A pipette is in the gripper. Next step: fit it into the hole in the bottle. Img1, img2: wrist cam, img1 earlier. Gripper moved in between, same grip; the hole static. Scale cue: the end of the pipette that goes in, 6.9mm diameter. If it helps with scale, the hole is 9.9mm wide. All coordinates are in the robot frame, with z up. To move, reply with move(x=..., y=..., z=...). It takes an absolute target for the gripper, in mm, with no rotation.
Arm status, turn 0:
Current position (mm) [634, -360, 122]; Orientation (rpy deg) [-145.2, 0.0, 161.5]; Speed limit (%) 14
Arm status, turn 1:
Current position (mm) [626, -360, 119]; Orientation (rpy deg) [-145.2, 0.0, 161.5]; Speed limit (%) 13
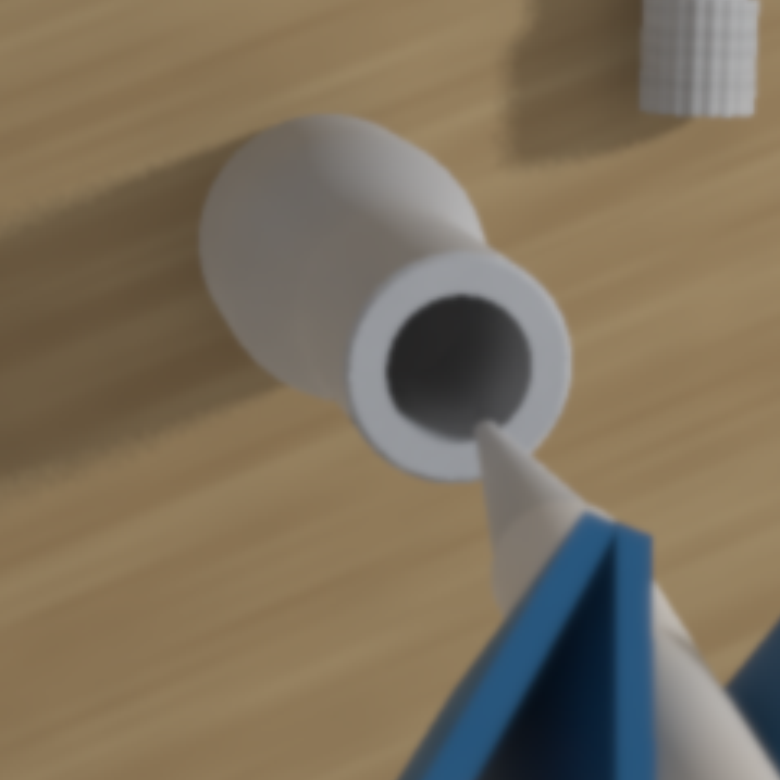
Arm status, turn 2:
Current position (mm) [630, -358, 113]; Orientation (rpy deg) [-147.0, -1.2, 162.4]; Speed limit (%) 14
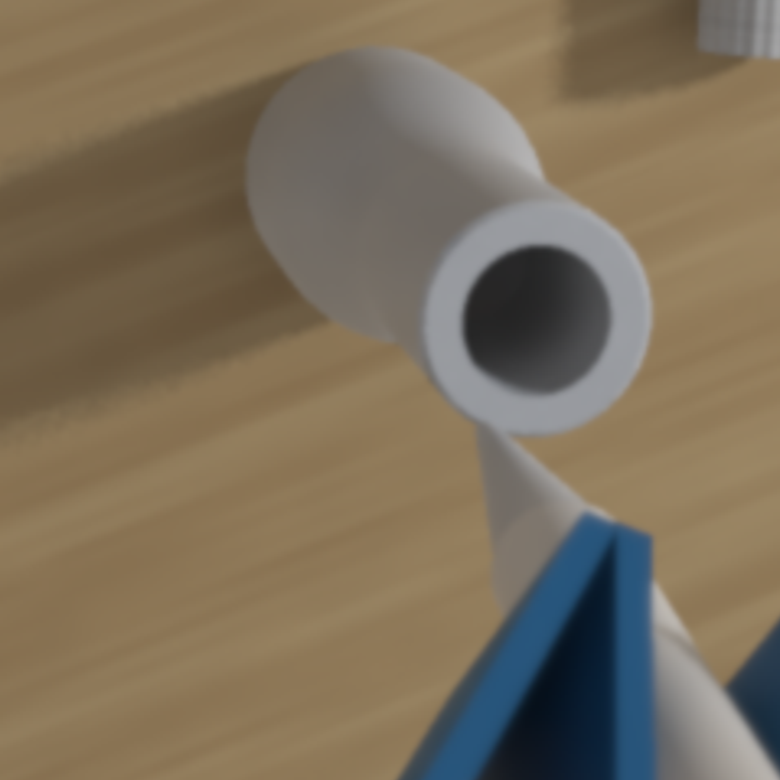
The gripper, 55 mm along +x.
move(x=685, y=-358, z=113)
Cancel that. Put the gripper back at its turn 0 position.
move(x=634, y=-360, z=122)
